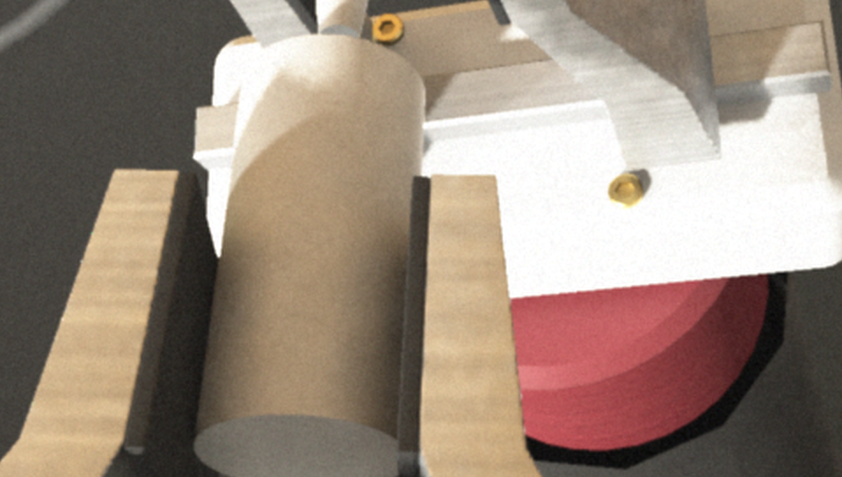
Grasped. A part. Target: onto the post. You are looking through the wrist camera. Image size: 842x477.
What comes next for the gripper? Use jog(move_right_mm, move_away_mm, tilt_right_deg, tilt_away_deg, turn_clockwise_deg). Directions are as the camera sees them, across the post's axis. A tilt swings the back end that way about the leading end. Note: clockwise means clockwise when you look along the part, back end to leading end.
jog(0.0, 0.0, 0, 0, 0)
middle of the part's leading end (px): (334, 88)
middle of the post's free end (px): (339, 37)
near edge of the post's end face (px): (340, 25)
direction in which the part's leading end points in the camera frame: [0.03, -0.85, 0.53]
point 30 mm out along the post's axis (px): (312, 341)
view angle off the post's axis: 52 degrees
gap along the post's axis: 5.7 mm
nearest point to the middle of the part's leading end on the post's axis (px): (334, 88)
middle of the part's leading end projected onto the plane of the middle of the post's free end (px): (339, 37)
